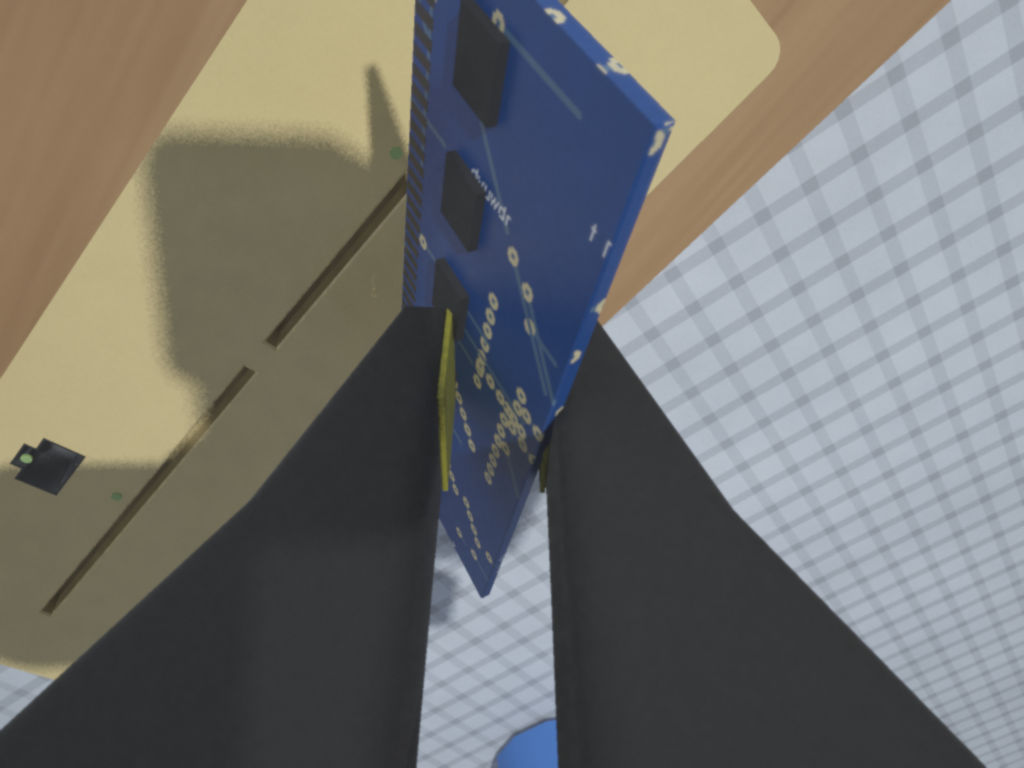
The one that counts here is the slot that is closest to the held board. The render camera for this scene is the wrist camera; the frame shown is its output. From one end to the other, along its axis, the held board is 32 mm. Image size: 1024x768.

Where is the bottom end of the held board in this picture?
(408, 261)
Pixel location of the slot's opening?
(417, 170)
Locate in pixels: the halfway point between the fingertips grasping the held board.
(497, 353)
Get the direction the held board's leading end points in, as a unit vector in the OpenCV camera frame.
[-0.48, -0.76, 0.44]
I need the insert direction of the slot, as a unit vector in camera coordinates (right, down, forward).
[-0.14, -0.58, 0.80]
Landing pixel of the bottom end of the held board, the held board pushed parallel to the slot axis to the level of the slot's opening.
(404, 173)
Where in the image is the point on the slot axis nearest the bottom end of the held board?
(424, 257)
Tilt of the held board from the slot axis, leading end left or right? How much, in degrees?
Left, 22°
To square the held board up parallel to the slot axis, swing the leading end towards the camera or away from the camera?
Away
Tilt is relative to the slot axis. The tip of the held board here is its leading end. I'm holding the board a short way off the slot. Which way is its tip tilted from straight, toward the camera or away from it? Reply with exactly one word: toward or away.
toward
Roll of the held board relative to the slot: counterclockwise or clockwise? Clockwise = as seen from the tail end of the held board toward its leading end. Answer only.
Counterclockwise
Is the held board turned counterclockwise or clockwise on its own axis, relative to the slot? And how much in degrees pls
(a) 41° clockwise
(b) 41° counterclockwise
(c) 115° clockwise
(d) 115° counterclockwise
b
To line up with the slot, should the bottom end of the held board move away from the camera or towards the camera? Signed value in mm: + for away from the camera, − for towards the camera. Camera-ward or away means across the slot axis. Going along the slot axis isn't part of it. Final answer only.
-0.6
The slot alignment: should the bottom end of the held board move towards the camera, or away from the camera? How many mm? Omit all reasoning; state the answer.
Towards, 0.6 mm
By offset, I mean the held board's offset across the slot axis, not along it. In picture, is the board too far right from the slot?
No
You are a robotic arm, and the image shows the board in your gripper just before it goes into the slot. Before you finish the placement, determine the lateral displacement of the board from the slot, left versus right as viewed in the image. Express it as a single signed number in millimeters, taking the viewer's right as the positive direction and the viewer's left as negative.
-2.1 mm
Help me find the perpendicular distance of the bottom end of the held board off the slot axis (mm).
2.2 mm
